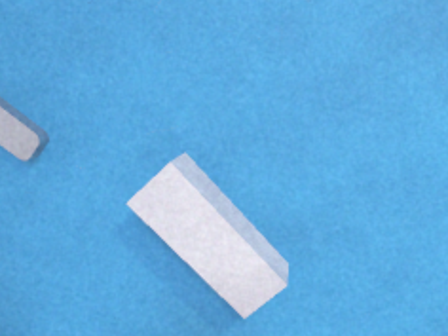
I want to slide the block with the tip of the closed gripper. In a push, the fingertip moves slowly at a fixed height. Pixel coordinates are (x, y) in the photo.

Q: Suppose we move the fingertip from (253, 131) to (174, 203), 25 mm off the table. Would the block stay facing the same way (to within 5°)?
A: No.
